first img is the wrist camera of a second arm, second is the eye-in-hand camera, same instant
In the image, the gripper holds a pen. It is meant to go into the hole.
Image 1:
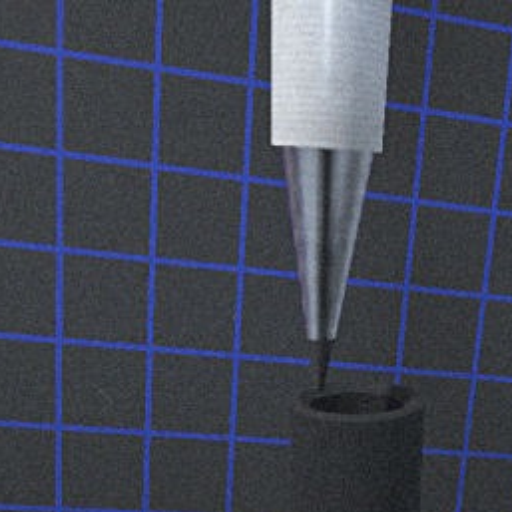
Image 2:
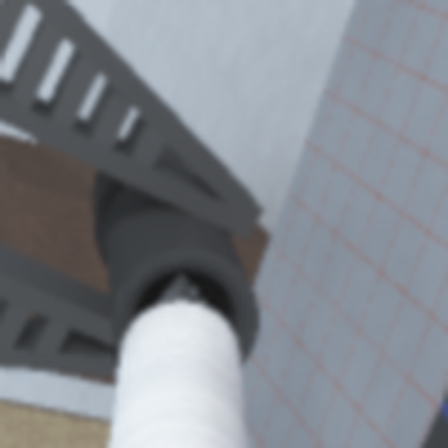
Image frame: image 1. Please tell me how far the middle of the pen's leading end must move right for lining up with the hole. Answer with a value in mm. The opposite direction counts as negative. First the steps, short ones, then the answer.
Leading end at (318, 390), hole at (356, 396)
Gap along the axis ≈ 1.7 mm
Pushed straight in, it lands at (319, 404)
Its miss has a component of 37.5 px left
Scale that way ≈ 8.7 px/mm
Offset = 37.5 / 8.7 = 4.3 mm
Answer: +4.3

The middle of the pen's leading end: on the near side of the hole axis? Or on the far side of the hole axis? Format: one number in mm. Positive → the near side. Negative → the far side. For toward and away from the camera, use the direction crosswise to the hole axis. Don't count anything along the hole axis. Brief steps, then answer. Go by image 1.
Image 1: leading end at (318, 390), hole at (356, 396)
Image 2: leading end at (181, 280), hole at (186, 322)
Let g be the gap along the axis, d the offset away from image 1's camera, and s the offset to the right in image 1
s ≈ -4.3 mm
In image 1 it looks 0.8 mm out along the axis: 0.96 g + 0.28 d + 0.01 s = 0.8
In image 2 it looks 0.5 mm across the axis (right is positive): 0.78 d - 0.62 s = 0.5
Solving: g = 1.7 mm, d = -2.8 mm
Answer: +2.8

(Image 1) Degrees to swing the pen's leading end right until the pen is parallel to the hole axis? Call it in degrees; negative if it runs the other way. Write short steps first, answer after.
Leading end at (318, 390)
30 mm back along its center line: (329, 76)
If it were straight, that would be at (311, 78)
The difference has a component of 18.7 px right
At about 10.83 px/mm, that's 18.7 / 10.83 = 1.7 mm
Its back end leans asin(1.7 / 30) = 3° that way, so its leading end points left
Answer: +3

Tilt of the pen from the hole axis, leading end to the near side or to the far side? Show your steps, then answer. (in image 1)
Leading end at (318, 390)
30 mm back along its center line: (329, 76)
If it were straight, that would be at (311, 78)
The difference has a component of 2.7 px to the near side
At about 1.83 px/mm, that's 2.7 / 1.83 = 1.5 mm
Its back end leans asin(1.5 / 30) = 3° that way, so its leading end points to the far side
Answer: far side
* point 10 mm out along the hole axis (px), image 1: (356, 309)
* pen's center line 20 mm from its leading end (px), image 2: (180, 343)
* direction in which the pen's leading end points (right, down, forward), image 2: [-0.01, -0.34, 0.94]
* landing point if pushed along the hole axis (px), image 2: (180, 276)

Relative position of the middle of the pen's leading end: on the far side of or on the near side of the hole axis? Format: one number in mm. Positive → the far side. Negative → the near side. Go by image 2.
-5.1

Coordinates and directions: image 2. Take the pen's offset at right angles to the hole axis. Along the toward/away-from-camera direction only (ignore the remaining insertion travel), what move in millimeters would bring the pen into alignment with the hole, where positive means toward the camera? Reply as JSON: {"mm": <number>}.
{"mm": -5.1}
